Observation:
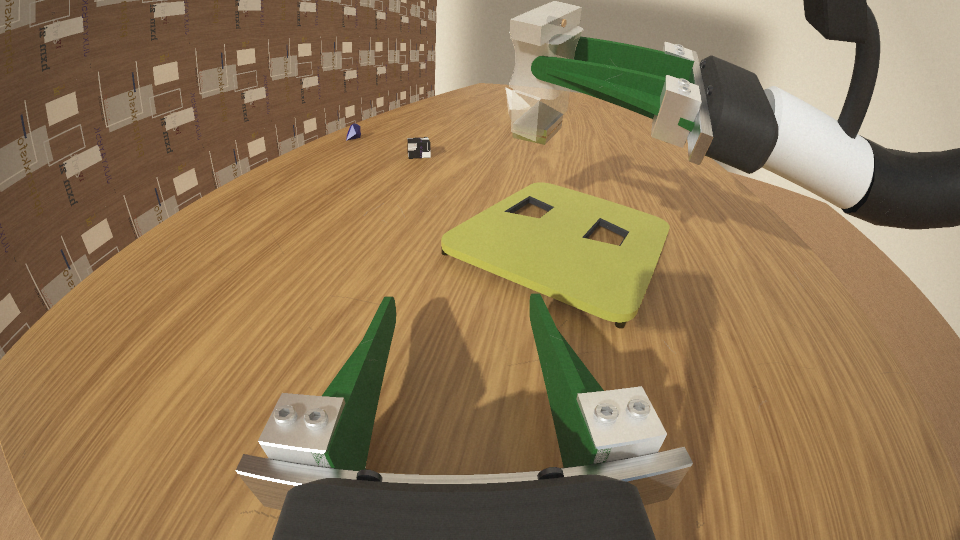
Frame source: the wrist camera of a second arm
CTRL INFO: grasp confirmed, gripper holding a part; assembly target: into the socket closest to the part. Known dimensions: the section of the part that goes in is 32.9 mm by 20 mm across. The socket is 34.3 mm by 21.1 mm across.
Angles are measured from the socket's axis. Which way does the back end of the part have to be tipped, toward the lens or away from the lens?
Away from the lens
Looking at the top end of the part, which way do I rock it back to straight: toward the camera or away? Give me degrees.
Away from the camera, 24.9°
